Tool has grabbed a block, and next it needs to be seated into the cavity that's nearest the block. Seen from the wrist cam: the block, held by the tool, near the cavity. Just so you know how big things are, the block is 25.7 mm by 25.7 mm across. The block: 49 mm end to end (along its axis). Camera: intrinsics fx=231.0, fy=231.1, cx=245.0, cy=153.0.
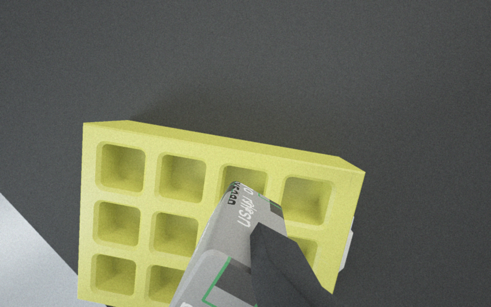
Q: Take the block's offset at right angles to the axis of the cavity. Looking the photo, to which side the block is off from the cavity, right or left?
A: Right
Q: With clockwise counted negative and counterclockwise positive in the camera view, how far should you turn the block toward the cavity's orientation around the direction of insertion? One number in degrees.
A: +21°
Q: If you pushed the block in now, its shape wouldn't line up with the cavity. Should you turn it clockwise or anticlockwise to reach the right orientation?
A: Turn it anticlockwise.
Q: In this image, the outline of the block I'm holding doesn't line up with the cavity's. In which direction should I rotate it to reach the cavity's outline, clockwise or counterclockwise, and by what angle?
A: Counterclockwise, 21°.
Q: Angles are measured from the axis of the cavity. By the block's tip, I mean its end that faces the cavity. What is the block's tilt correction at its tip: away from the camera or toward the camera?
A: The tip needs 2° away from the camera.
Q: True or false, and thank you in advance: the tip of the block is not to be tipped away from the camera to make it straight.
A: False
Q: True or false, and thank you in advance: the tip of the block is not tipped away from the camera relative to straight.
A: True
